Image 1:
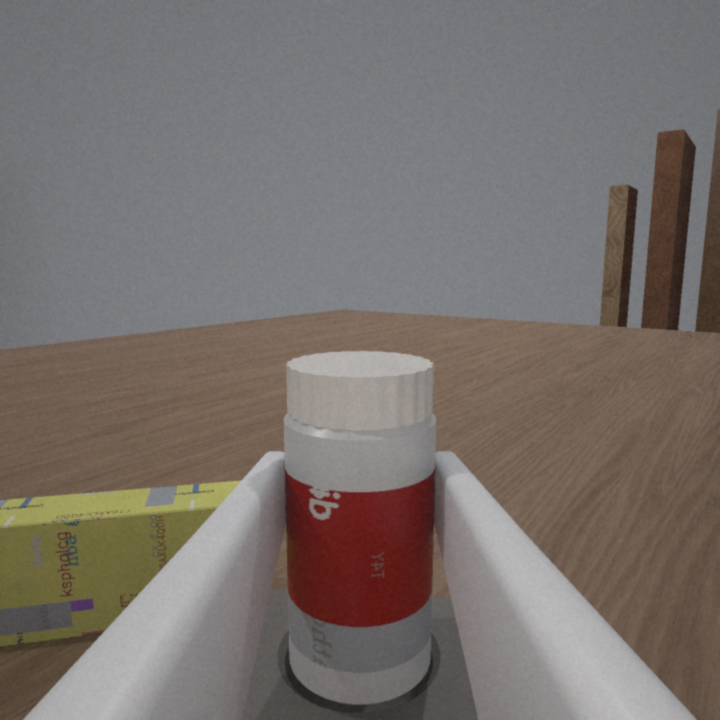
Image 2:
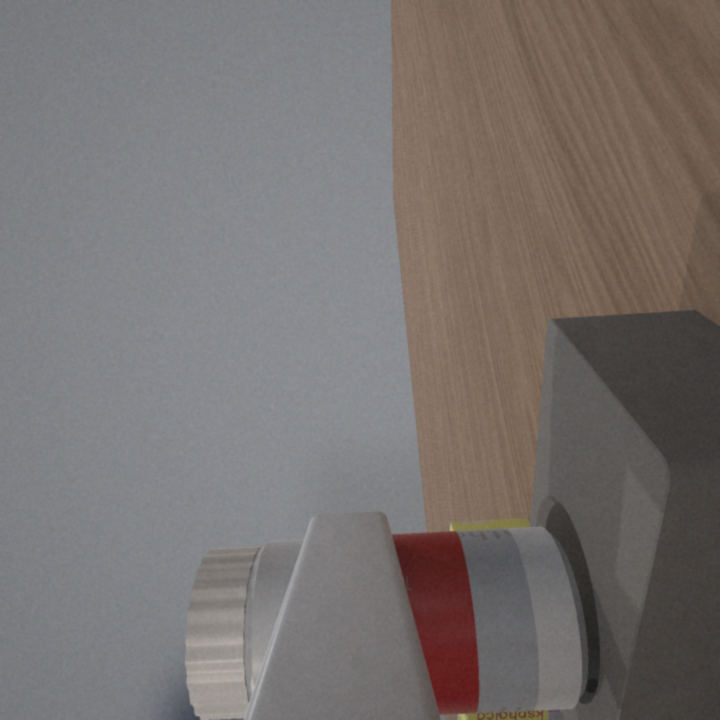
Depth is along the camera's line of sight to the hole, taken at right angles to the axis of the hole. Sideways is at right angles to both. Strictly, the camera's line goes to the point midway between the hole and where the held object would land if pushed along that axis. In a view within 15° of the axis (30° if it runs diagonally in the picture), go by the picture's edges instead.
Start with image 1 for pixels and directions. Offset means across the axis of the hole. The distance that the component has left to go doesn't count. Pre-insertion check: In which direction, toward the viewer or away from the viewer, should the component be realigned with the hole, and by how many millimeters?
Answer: Away from the viewer, 6.0 mm
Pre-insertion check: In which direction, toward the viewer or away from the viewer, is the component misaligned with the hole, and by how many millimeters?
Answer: Toward the viewer, 6.0 mm
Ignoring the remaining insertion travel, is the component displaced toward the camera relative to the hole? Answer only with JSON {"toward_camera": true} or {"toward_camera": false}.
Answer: {"toward_camera": true}
